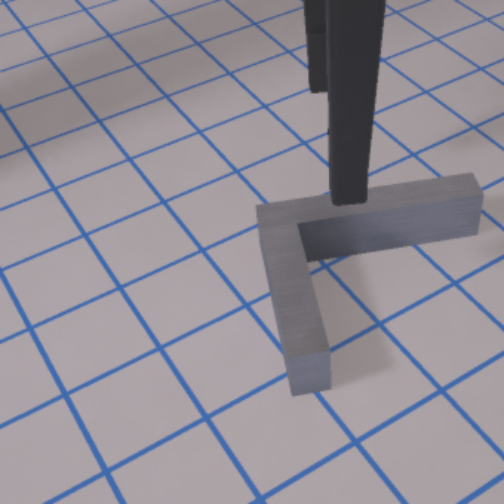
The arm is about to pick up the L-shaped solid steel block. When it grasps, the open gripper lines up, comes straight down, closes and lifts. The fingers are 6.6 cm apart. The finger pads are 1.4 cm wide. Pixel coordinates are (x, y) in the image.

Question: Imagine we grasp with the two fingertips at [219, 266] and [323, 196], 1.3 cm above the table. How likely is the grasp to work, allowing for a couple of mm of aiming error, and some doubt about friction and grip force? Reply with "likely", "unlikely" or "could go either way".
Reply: unlikely
